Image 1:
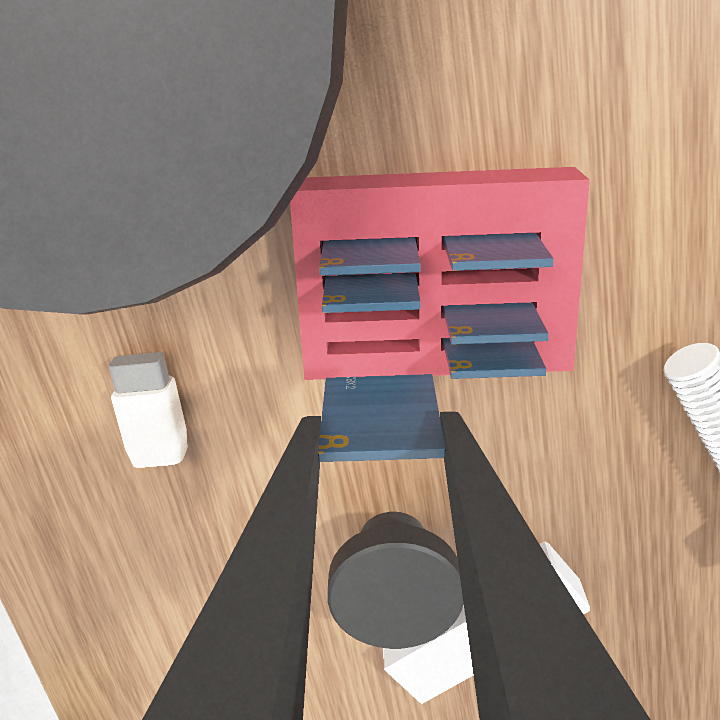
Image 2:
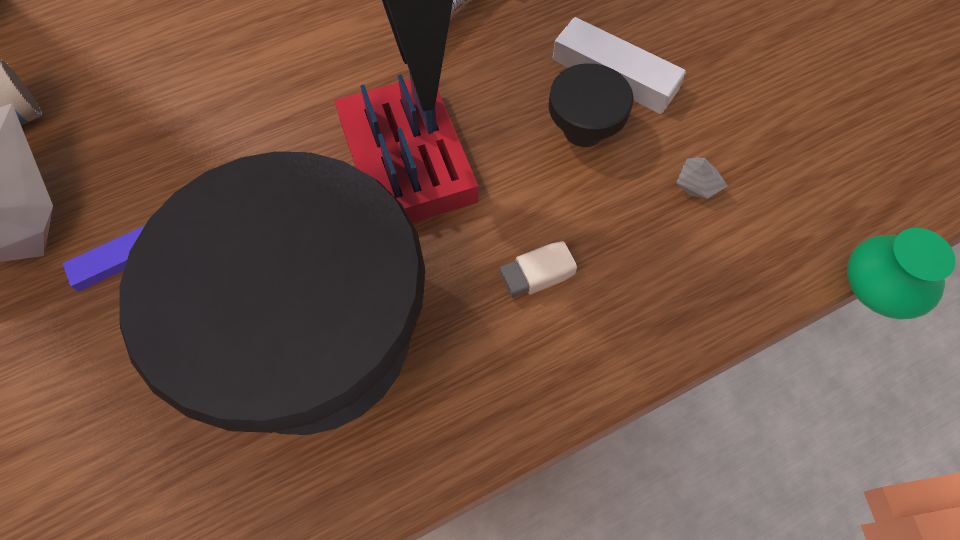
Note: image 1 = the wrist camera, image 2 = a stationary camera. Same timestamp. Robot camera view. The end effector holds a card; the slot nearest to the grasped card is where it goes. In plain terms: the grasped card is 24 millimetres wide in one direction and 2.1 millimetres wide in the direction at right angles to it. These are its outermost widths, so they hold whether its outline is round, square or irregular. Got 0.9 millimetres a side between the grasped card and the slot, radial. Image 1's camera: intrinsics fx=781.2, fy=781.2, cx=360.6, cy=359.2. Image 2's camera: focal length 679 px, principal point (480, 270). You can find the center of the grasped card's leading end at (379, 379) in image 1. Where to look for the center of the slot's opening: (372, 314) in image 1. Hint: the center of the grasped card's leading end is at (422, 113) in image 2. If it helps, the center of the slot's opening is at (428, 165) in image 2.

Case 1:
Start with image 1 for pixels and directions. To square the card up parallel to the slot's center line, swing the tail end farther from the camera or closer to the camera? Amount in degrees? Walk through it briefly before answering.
If it were straight, the card would be seen about 27° from end-on
It's seen about 27° from end-on
Its tail end leans 27 - 27 = 0°
Answer: 0°
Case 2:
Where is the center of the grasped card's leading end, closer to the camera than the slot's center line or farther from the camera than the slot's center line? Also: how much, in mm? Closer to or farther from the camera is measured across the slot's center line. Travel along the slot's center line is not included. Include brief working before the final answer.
Image 1: leading end at (379, 379), slot at (372, 314)
Image 2: leading end at (422, 113), slot at (428, 165)
Let g be the gap along the axis, d the offset away from image 1's camera, and s the offset to the right in image 1
s ≈ 1.3 mm
In image 1 it looks 14.7 mm out along the axis: 0.38 g + 0.93 d - 0.01 s = 14.7
In image 2 it looks 23.0 mm out along the axis: 0.57 g + 0.17 d + 0.81 s = 23.0
Solving: g = 38.5 mm, d = 0.1 mm
Answer: 0.1 mm farther
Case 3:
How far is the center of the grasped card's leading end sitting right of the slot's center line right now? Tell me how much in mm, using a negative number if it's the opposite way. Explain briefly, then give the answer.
Leading end at (379, 379), slot at (372, 314)
Gap along the axis ≈ 38.8 mm
Pushed straight in, it lands at (376, 314)
Its miss has a component of 4.7 px right
Scale that way ≈ 3.69 px/mm
Offset = 4.7 / 3.69 = 1.3 mm
Answer: 1.3
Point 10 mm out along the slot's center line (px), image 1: (372, 329)
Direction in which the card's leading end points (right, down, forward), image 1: [0.01, -0.43, 0.90]
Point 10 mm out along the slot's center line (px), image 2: (427, 153)
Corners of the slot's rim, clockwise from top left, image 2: (417, 146), (424, 144), (440, 184), (433, 187)
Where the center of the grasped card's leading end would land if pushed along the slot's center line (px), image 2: (428, 163)
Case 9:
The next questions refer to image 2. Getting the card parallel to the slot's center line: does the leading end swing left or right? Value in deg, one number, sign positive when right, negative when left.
0
